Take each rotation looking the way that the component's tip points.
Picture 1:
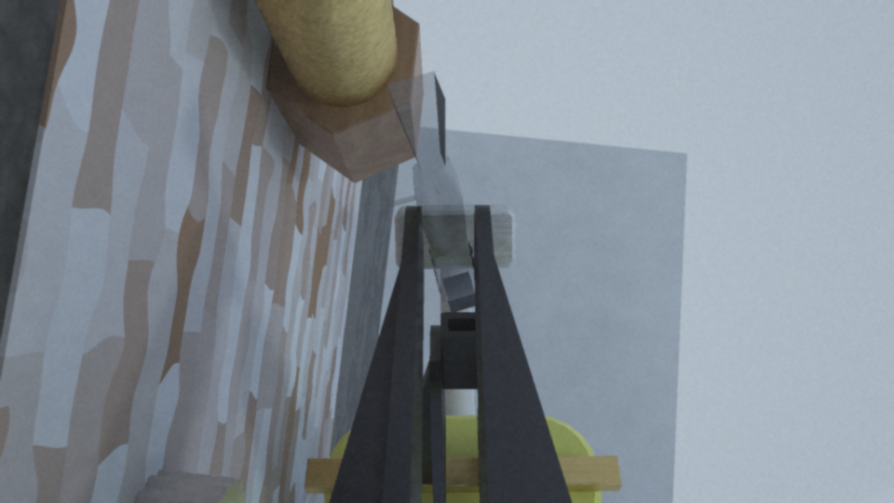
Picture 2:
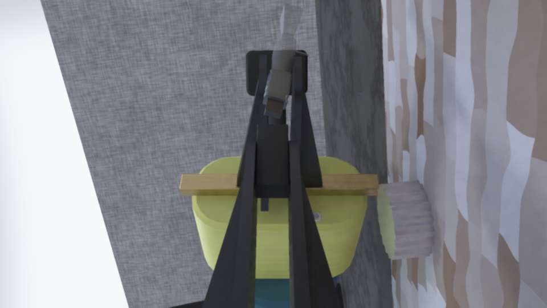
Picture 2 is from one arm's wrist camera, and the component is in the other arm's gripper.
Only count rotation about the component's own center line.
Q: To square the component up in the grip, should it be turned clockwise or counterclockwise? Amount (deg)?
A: clockwise, 13.6°
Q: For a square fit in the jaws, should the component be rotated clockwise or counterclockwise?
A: clockwise
